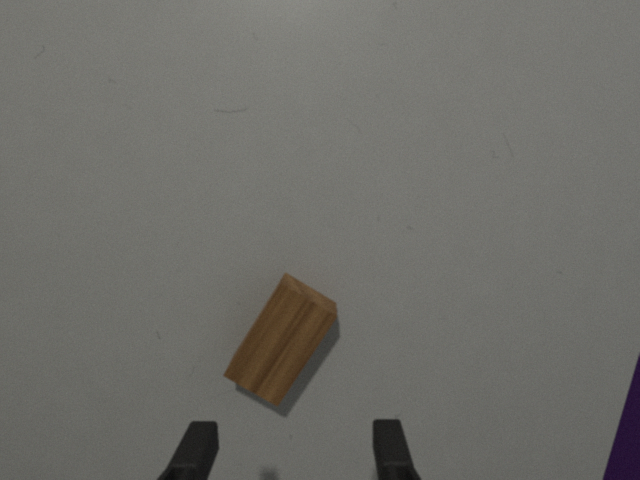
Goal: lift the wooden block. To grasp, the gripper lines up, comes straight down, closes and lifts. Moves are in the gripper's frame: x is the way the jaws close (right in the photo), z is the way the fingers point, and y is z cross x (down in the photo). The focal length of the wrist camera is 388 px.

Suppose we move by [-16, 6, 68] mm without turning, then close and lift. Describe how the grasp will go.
It's held firmly, and lifts cleanly.

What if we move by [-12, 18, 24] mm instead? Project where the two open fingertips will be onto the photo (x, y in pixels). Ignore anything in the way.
[206, 436] and [330, 435]
